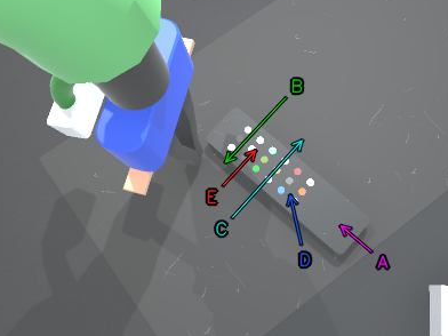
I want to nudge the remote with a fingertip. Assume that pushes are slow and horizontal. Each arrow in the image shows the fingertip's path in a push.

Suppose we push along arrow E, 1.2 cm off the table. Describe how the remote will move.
It slides, and turns clockwise by about 20° (seen from above).
